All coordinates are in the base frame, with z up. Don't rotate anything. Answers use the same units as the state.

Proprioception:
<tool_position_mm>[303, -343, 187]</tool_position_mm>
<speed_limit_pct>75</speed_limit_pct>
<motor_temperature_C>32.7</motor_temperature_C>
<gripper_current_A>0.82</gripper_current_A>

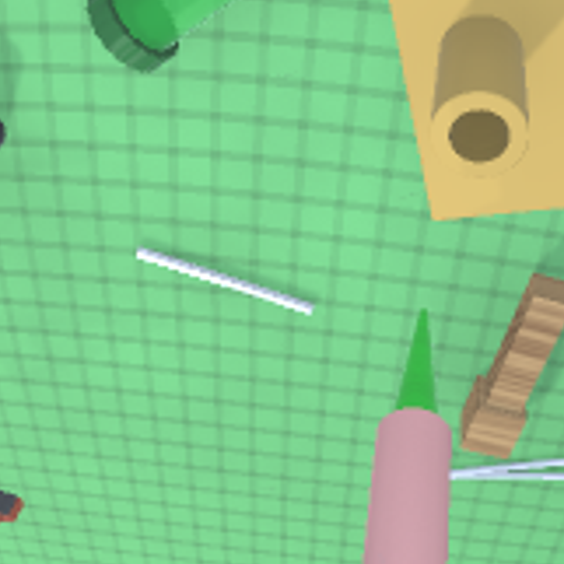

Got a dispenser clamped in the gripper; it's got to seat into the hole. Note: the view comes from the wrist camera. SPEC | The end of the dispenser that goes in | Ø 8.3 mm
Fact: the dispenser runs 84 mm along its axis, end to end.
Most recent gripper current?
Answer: 0.82 A
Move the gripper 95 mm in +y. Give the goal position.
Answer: [303, -248, 187]
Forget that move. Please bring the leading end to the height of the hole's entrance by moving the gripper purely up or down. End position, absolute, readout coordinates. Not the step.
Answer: [303, -343, 117]
